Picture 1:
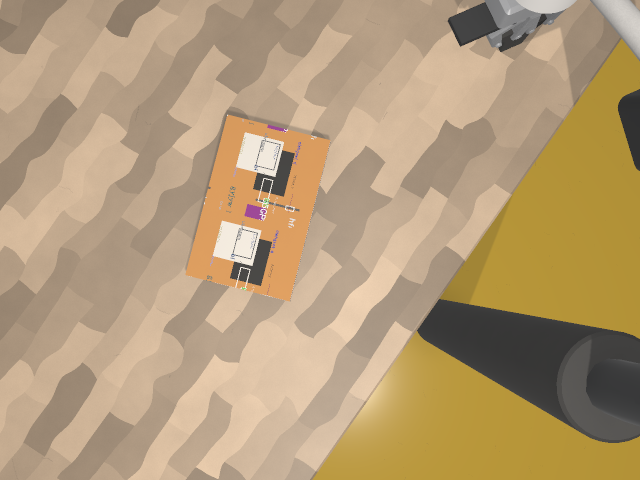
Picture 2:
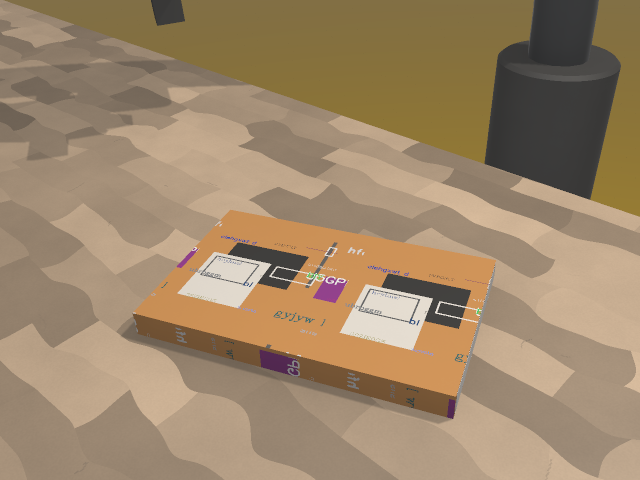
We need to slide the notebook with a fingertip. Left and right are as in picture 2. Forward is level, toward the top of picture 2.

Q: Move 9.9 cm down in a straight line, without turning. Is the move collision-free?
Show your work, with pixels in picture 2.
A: Path of the gripper's tip: [169, 19] to [190, 157]
Height above the table: 7.3 cm to -2.6 cm
After 7.2 cm, a finger hits the table at [172, 125].
Answer: No
